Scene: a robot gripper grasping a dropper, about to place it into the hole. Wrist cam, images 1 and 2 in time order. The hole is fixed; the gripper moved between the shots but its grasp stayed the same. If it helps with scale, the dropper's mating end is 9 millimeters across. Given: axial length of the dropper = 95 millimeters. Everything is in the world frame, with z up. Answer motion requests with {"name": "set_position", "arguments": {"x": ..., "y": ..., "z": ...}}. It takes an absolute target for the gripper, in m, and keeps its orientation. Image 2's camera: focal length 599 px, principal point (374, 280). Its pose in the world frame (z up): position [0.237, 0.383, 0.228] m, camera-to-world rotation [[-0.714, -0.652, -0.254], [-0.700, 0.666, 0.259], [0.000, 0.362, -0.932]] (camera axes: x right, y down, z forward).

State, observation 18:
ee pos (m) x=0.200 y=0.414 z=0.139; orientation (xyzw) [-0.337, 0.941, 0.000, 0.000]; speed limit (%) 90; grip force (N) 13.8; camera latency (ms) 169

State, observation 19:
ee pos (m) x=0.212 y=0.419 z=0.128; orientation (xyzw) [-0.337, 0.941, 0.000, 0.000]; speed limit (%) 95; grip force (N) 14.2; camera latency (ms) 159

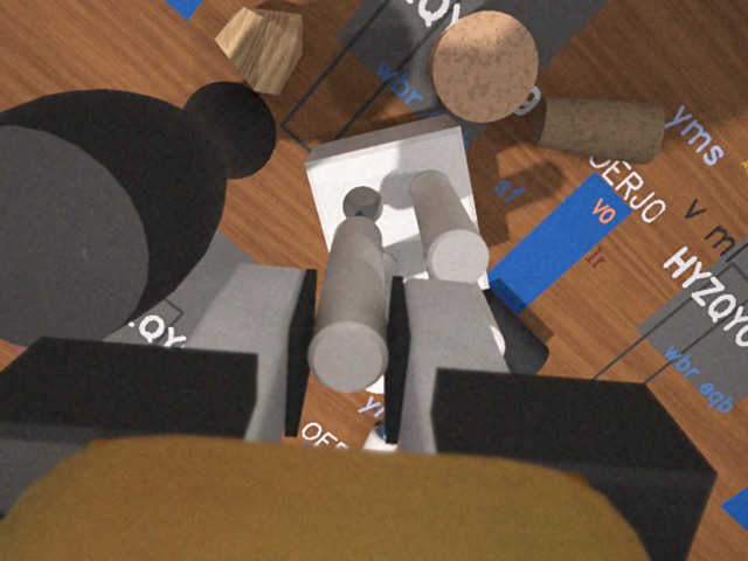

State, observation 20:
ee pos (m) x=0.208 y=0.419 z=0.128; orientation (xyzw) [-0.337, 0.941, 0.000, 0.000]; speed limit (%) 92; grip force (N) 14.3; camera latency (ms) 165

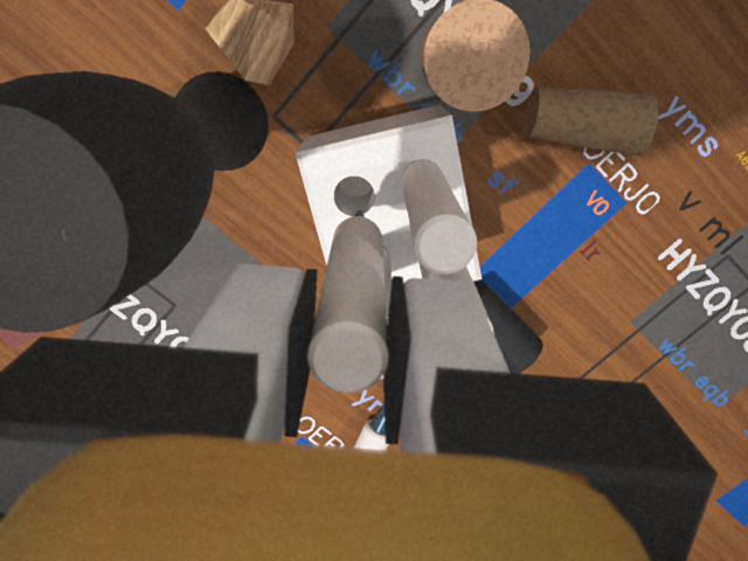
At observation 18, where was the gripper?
x=0.200 y=0.414 z=0.139
